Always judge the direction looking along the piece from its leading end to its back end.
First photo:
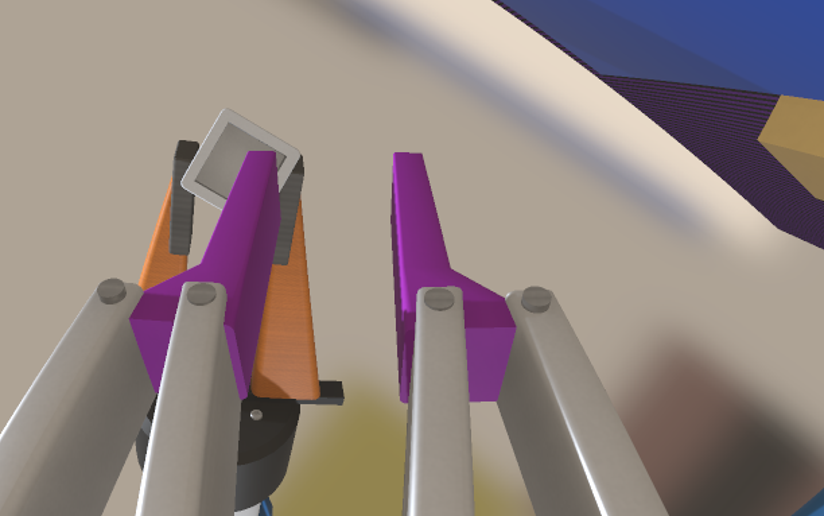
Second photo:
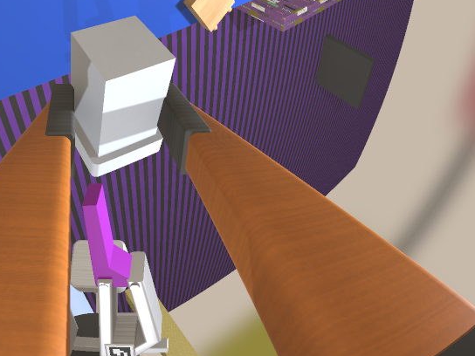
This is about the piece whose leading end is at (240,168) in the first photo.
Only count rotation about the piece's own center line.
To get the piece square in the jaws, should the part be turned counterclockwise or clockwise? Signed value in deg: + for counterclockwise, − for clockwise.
24

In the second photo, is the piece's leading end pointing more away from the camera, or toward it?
away
